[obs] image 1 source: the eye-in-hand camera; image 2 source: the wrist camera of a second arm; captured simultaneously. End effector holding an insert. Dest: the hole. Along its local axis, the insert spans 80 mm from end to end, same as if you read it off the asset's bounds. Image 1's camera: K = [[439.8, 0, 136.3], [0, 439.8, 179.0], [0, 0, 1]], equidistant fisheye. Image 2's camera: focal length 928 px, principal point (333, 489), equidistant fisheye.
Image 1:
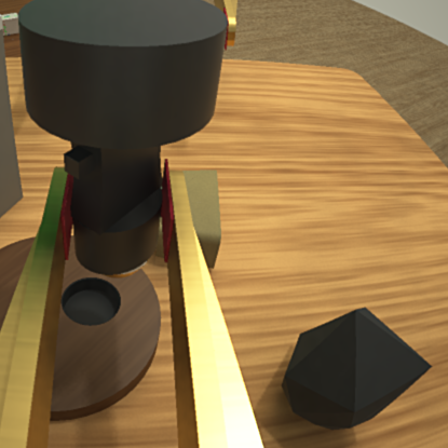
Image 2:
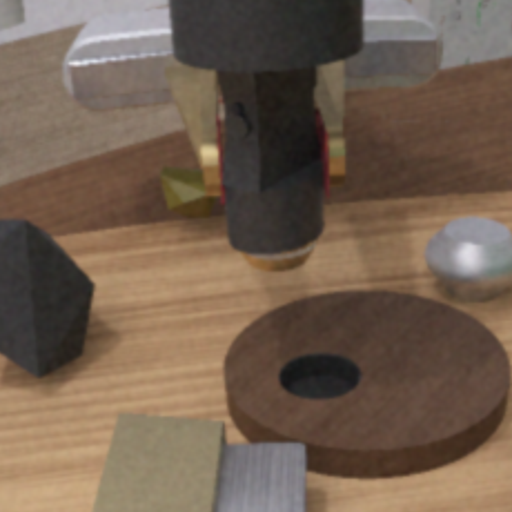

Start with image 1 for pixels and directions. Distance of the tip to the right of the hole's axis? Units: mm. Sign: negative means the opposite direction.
9
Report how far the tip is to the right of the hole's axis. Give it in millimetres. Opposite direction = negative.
9
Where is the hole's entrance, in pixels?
(91, 300)
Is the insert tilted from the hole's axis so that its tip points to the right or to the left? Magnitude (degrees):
0°
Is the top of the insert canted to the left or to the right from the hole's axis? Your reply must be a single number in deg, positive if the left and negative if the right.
0
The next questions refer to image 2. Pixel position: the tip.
(277, 257)
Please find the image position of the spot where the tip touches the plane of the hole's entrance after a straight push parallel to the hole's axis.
(283, 364)
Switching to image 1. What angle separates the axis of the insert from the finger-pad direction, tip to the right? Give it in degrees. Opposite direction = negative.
0
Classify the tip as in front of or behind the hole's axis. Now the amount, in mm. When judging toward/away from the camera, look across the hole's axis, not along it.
8 mm in front
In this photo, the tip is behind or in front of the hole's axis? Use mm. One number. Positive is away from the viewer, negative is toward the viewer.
-8
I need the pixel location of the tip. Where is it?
(116, 258)
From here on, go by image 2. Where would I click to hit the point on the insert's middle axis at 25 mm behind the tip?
(273, 171)
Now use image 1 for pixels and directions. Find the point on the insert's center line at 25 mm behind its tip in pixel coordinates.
(117, 200)
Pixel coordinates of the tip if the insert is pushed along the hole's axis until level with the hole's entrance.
(115, 316)
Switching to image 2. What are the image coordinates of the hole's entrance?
(319, 375)
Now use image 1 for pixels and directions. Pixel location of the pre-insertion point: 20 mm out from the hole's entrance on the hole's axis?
(89, 268)
